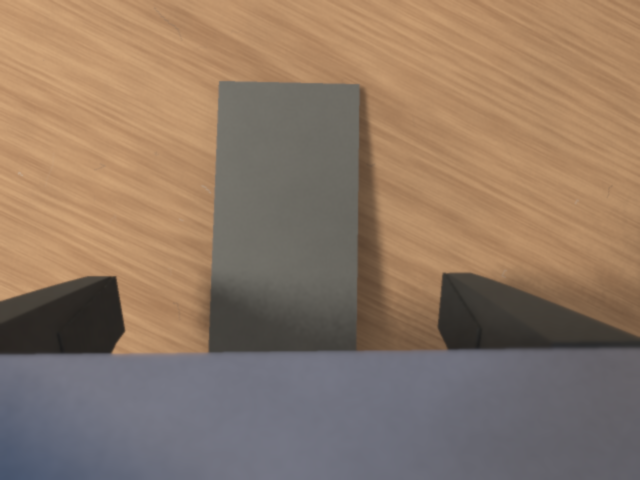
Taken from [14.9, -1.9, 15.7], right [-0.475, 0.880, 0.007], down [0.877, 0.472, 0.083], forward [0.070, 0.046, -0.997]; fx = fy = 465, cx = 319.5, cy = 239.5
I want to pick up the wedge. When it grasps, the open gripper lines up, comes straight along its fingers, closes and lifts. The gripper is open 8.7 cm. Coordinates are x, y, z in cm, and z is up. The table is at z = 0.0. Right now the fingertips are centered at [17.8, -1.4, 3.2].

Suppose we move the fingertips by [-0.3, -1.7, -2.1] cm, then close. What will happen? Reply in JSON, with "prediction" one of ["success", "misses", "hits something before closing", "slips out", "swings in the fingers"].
{"prediction": "success"}

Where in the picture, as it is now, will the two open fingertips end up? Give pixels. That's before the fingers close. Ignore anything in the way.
[105, 257] and [379, 254]

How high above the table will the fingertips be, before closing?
1.1 cm

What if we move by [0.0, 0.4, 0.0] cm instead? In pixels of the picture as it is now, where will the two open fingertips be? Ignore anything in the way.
[135, 311] and [452, 307]

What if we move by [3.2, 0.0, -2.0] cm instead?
[102, 377] and [374, 374]
